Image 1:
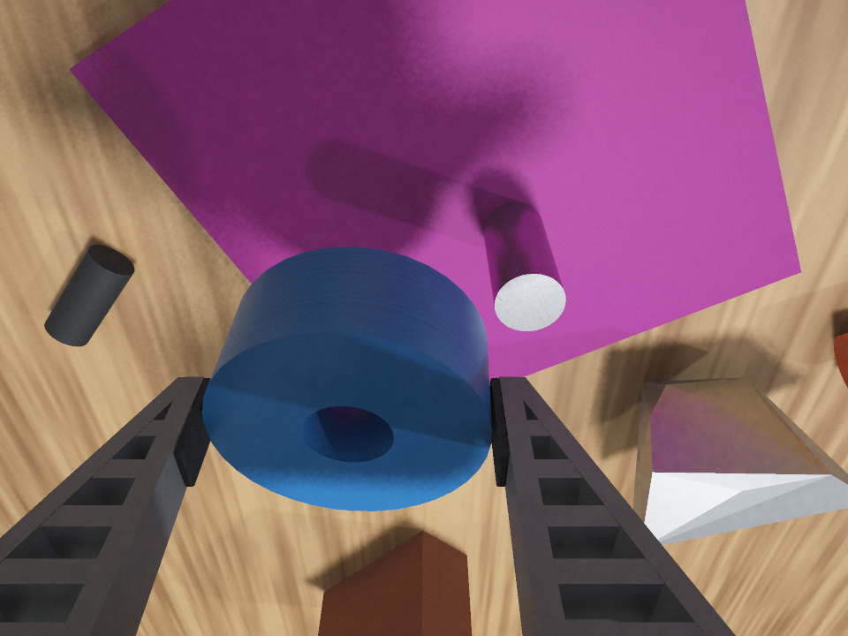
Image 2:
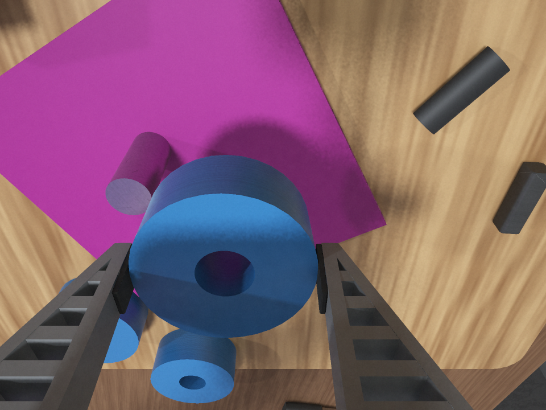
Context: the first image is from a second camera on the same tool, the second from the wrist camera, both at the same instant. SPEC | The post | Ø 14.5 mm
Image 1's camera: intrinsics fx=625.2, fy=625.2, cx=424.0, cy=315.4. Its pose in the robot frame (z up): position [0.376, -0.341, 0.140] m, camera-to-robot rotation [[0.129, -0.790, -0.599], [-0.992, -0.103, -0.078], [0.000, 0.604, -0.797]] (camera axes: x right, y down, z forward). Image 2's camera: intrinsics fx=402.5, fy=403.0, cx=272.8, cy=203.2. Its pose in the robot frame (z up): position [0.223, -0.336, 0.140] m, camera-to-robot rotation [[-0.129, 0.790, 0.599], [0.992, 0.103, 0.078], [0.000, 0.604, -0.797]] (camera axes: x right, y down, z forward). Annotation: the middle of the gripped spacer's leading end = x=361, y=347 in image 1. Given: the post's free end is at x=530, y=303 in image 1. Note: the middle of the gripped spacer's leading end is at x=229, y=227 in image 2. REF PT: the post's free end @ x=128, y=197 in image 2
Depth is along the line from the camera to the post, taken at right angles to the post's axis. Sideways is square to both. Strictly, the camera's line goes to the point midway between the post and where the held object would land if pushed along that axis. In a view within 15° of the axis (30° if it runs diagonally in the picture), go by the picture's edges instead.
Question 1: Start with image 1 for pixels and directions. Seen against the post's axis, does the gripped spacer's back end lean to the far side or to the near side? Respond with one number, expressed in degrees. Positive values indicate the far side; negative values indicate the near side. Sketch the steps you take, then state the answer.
If it were straight, the gripped spacer would be seen about 40° from end-on
It's seen about 46° from end-on
Its back end leans 46 - 40 = 6° to the far side, so its leading end points to the near side
=> +6
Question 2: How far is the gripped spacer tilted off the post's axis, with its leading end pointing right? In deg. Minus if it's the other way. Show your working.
Leading end at x=361, y=347
20 mm back along its center line: x=348, y=435
If it were straight, that would be at x=352, y=427
The difference has a component of 5.6 px left
At about 6.18 px/mm, that's 5.6 / 6.18 = 0.9 mm
Its back end leans asin(0.9 / 20) = 3° that way, so its leading end points right
=> +3
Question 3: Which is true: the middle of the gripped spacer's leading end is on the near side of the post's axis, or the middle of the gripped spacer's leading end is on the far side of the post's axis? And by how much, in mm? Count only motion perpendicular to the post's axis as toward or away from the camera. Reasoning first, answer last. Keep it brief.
Image 1: leading end at x=361, y=347, post at x=530, y=303
Image 2: leading end at x=229, y=227, post at x=128, y=197
Let g be the gap along the axis, d the offset away from image 1's camera, and s the offset to the right in image 1
s ≈ -33.0 mm
In image 1 it looks 1.0 mm out along the axis: 0.6 g + 0.78 d + 0.17 s = 1.0
In image 2 it looks -3.5 mm out along the axis: 0.65 g - 0.62 d + 0.44 s = -3.5
Solving: g = 14.4 mm, d = -2.6 mm
=> near side, 2.6 mm
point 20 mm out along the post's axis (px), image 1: x=545, y=369
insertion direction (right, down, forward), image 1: [0.00, -0.60, 0.80]
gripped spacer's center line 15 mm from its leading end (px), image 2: x=226, y=261
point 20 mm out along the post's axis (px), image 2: x=108, y=239
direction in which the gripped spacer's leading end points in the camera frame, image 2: [-0.04, -0.53, 0.85]
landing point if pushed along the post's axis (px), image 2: x=233, y=198
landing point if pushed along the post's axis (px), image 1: x=367, y=302
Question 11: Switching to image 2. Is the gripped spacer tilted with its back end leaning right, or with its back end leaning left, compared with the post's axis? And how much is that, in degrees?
0°
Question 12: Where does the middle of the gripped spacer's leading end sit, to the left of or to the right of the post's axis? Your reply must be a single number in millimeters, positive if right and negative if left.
+31.0
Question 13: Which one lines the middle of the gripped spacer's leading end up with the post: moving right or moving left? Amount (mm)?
left, 31.0 mm
